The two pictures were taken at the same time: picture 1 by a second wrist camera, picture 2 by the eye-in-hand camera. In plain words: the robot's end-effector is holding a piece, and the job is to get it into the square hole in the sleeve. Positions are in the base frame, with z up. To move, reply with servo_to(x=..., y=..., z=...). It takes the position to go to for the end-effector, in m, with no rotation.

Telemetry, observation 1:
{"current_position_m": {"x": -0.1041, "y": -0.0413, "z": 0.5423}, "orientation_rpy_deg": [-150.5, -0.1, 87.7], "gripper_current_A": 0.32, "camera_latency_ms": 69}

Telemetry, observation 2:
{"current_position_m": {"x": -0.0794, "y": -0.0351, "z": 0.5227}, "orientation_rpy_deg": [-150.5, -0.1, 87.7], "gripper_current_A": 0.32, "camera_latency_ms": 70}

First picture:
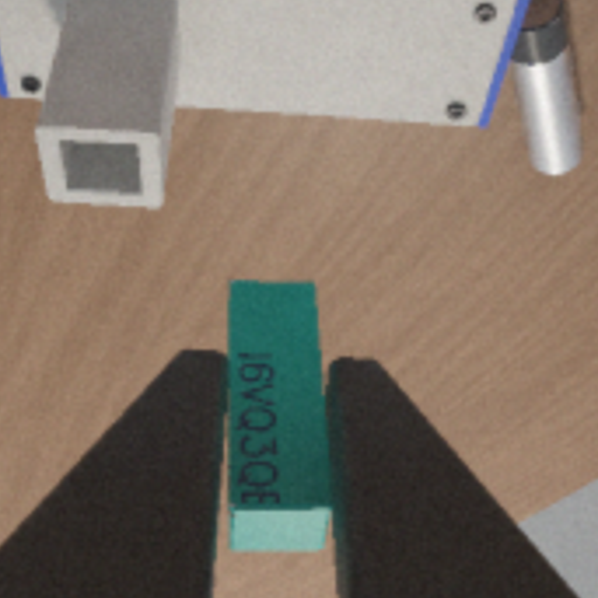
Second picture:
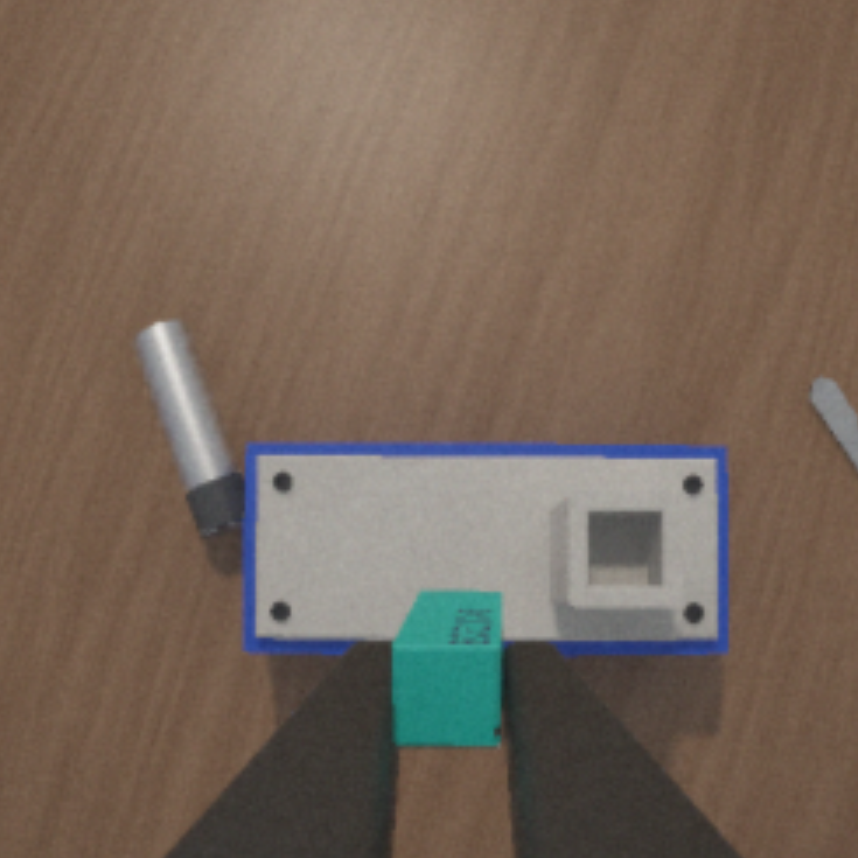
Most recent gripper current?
0.32 A
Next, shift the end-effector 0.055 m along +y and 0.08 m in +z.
servo_to(x=-0.0794, y=0.0199, z=0.6027)
